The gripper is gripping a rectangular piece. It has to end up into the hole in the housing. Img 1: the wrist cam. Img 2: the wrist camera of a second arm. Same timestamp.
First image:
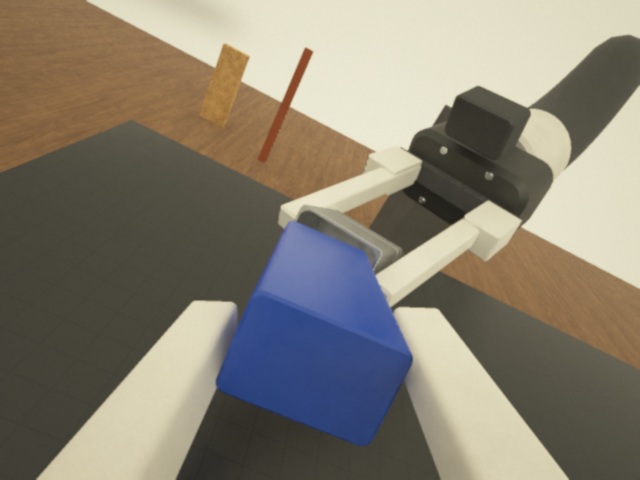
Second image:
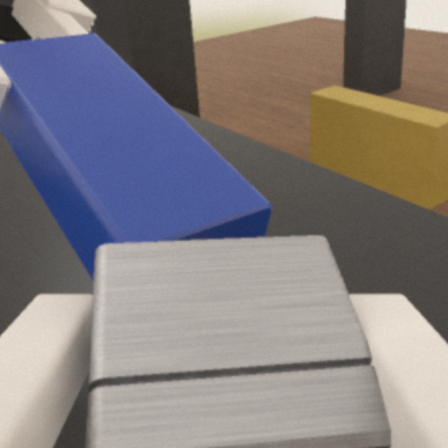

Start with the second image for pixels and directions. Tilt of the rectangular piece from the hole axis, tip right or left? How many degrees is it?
Right, 25 degrees

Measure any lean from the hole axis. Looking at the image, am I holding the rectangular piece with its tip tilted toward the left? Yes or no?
No

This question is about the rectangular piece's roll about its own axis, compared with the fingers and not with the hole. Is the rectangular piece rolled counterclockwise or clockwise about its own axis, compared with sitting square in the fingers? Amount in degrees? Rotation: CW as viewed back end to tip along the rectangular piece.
Clockwise, 22 degrees

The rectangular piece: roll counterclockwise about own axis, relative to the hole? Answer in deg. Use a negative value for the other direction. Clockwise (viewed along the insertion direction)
+4

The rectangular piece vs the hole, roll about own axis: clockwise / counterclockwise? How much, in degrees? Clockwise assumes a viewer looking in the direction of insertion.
Counterclockwise, 4 degrees

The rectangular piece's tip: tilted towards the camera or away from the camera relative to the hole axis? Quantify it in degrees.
Away, 6 degrees

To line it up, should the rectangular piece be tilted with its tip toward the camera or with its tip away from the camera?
Tilt it 6° with its tip toward the camera.

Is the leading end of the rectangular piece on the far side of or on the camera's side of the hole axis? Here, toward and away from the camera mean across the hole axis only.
Far side
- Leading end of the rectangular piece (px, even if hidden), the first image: (317, 261)
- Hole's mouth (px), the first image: (324, 257)
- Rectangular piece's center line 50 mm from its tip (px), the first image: (316, 299)
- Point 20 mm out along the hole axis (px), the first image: (306, 259)
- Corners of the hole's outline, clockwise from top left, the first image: (303, 206), (379, 252), (346, 310), (275, 261)
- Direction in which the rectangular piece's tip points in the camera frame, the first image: [0.00, -0.20, 0.98]
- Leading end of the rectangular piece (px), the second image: (200, 267)
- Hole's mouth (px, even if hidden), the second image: (209, 295)
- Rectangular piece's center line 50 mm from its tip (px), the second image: (105, 149)
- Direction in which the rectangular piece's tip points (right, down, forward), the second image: [0.56, 0.57, -0.61]
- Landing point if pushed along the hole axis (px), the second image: (205, 299)
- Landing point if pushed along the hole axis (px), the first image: (325, 260)
